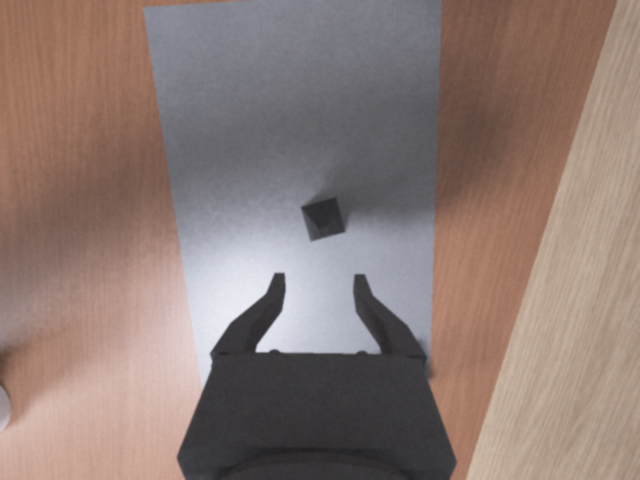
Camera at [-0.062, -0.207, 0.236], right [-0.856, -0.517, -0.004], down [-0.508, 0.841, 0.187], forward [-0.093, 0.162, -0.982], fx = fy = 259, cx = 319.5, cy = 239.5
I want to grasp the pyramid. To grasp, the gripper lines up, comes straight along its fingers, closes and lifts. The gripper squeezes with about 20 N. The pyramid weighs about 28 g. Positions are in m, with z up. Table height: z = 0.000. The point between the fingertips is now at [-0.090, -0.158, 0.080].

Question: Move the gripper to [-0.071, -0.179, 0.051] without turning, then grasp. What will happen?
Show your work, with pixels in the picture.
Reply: Open fingertips: [282, 230] and [342, 231]
Their height above the table: 0.051 m
Way in: clear.
The fingers overlap it by 0.019 m from their tips.
Width at the pads: 0.015 m
Once gripped, the pads press on it about 15° from head-on.
Weight: about 28 g
Center of mass: [323, 222]
The pads can hold that.
Answer: It's held firmly, and lifts cleanly.
